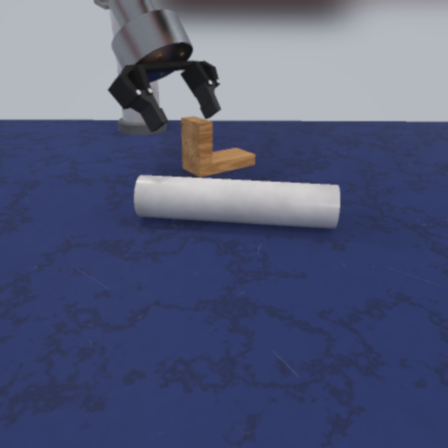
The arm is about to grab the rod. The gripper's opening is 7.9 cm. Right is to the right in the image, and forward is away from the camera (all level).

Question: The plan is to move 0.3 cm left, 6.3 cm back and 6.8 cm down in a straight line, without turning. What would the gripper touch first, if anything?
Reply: The rod
